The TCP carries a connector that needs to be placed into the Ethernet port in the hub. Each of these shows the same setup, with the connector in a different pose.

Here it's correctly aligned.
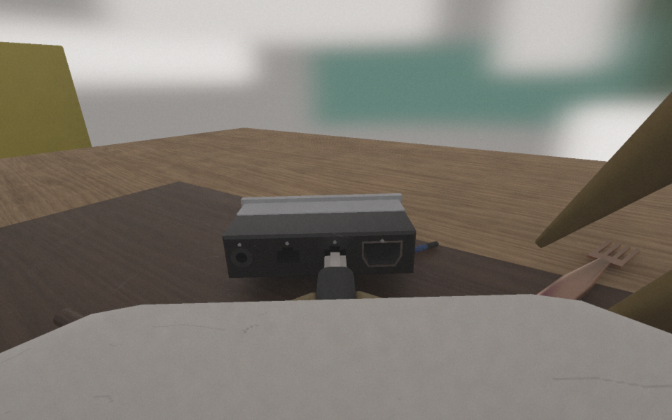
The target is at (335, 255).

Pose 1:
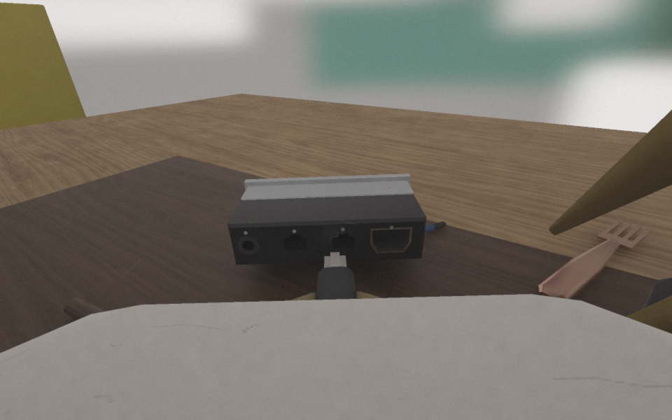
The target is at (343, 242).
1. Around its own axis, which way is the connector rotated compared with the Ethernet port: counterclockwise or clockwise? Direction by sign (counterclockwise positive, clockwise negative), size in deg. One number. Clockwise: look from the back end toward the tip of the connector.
+1

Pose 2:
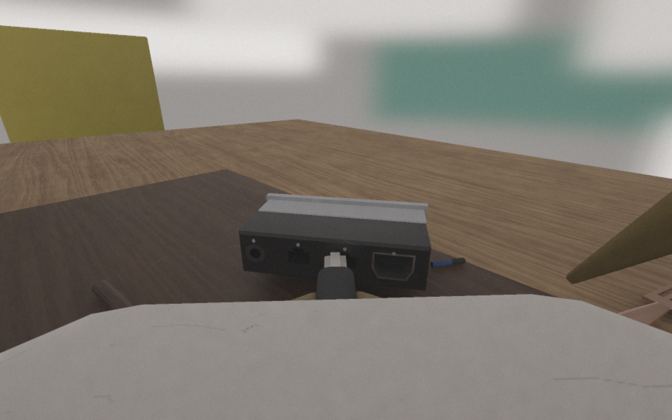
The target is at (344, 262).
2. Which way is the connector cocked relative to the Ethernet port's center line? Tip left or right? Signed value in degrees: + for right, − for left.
-10
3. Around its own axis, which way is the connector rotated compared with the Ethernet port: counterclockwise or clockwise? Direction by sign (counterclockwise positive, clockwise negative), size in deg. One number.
+2

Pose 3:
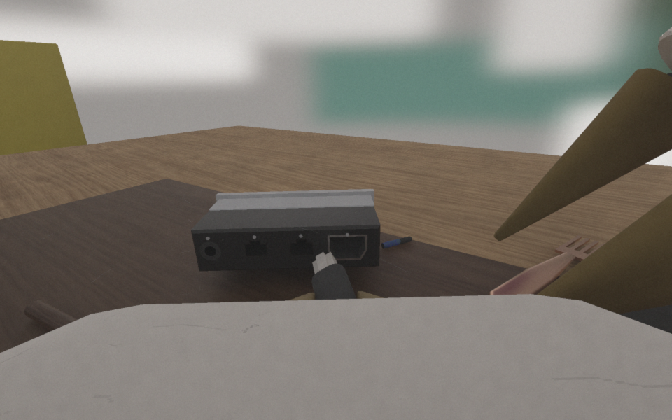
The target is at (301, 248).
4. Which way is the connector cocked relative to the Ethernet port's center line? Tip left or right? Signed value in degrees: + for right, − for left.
-10
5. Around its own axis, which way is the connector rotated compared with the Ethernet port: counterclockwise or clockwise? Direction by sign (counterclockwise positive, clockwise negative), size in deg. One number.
+27

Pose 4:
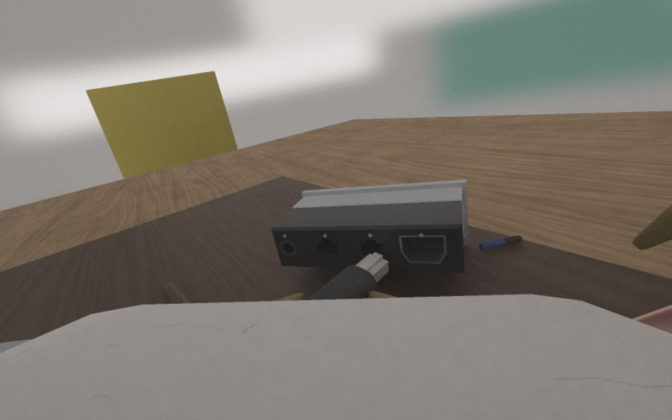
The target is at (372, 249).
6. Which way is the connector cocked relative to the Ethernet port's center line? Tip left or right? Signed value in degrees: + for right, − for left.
+19
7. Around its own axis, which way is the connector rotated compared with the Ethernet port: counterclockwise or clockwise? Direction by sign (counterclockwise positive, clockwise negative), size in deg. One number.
-9

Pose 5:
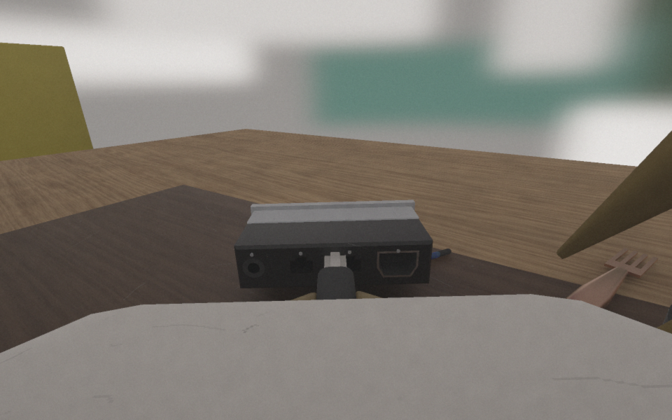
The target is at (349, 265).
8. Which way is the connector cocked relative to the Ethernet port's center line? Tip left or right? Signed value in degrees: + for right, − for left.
0
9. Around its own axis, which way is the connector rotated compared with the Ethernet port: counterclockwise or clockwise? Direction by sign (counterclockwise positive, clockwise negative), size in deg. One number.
0

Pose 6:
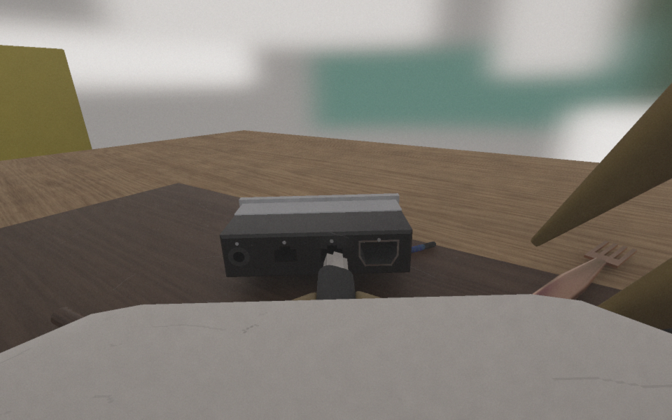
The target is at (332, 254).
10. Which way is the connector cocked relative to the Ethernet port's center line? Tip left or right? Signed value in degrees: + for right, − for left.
0
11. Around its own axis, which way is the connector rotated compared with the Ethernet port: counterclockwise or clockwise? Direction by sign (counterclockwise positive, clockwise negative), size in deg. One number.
-19

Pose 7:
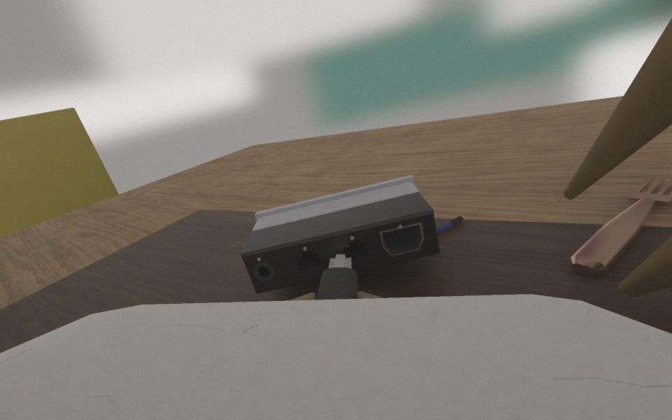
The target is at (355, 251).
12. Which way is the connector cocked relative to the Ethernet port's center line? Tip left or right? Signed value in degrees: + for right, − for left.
+5
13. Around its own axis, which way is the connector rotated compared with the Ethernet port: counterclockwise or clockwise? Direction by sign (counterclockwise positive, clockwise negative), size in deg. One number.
-10
